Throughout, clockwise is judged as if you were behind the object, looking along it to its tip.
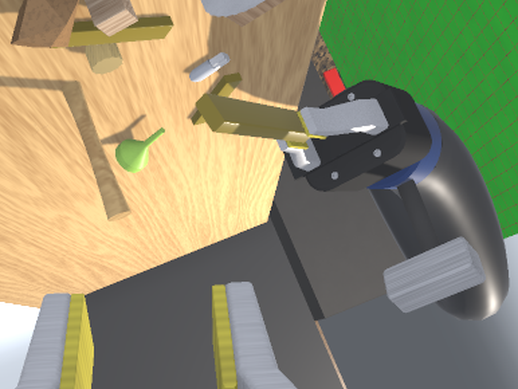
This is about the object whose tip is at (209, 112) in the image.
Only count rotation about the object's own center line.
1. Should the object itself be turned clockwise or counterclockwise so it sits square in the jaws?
counterclockwise
